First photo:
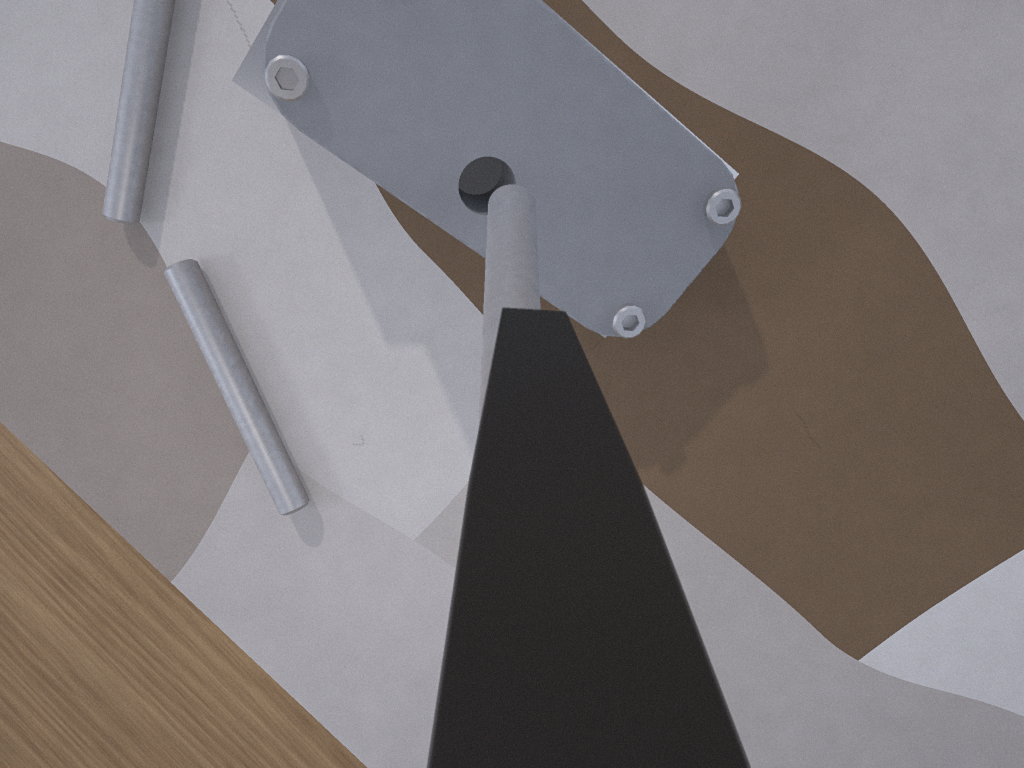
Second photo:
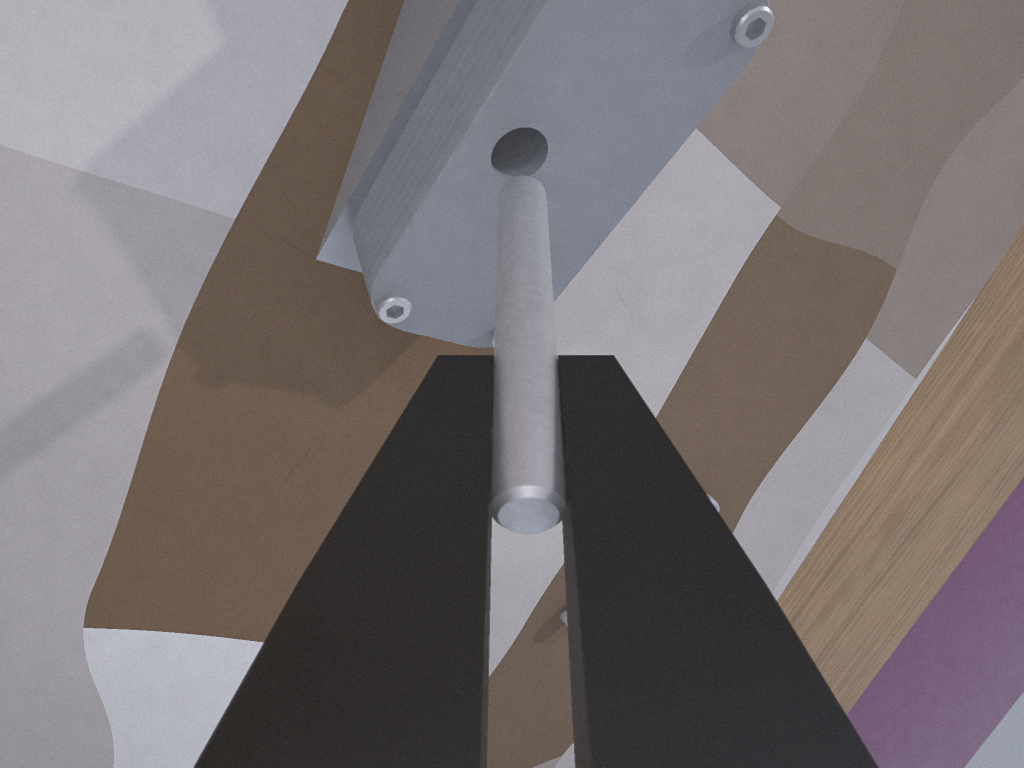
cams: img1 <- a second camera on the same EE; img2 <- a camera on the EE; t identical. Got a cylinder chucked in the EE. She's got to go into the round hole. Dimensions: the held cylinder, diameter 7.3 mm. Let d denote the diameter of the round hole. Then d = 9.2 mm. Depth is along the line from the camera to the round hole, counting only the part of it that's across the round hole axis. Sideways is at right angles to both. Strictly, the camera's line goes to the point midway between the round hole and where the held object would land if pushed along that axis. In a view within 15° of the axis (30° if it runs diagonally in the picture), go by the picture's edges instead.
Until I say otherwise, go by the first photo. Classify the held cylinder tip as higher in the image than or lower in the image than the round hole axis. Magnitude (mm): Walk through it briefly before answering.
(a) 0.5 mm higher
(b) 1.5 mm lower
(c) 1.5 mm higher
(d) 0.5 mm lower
Tip at [511, 203], round hole at [487, 186]
Gap along the axis ≈ 5.7 mm
Pushed straight in, it lands at [506, 195]
Its miss has a component of 9.7 px toward the bottom of the picture
Scale that way ≈ 6.35 px/mm
Offset = 9.7 / 6.35 = 1.5 mm
Answer: b
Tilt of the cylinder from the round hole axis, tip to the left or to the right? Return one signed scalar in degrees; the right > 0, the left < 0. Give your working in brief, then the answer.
Tip at [511, 203]
20 mm back along its center line: [511, 280]
If it were straight, that would be at [535, 238]
The difference has a component of 22.2 px to the left
At about 7.5 px/mm, that's 22.2 / 7.5 = 3.0 mm
Its back end leans asin(3.0 / 20) = 9° that way, so its tip points to the right
Answer: 9
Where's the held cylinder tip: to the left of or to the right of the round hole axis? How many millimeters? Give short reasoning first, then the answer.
Tip at [511, 203], round hole at [487, 186]
Gap along the axis ≈ 5.7 mm
Pushed straight in, it lands at [506, 195]
Its miss has a component of 18.9 px to the right
Scale that way ≈ 6.23 px/mm
Offset = 18.9 / 6.23 = 3.0 mm
Answer: 3.0 mm right
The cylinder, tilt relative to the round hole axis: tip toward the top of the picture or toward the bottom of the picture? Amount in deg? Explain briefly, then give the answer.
Tip at [511, 203]
20 mm back along its center line: [511, 280]
If it were straight, that would be at [535, 238]
The difference has a component of 43.4 px toward the bottom of the picture
At about 7.38 px/mm, that's 43.4 / 7.38 = 5.9 mm
Its back end leans asin(5.9 / 20) = 17° that way, so its tip points toward the top of the picture
Answer: 17 degrees up
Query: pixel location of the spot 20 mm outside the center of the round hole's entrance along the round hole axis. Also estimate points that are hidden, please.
[506, 216]
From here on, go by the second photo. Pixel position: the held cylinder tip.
[522, 195]
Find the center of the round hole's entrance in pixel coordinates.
[519, 154]
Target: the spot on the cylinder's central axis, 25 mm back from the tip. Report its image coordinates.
[524, 293]
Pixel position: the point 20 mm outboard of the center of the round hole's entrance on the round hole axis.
[564, 236]
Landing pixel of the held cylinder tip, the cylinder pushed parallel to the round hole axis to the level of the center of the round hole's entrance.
[510, 173]
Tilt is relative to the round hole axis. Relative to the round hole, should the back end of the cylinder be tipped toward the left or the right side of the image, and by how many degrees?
Toward the right side, 13 degrees
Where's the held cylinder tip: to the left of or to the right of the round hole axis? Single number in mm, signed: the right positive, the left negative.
-2.5
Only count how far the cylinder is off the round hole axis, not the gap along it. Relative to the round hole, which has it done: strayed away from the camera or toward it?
away
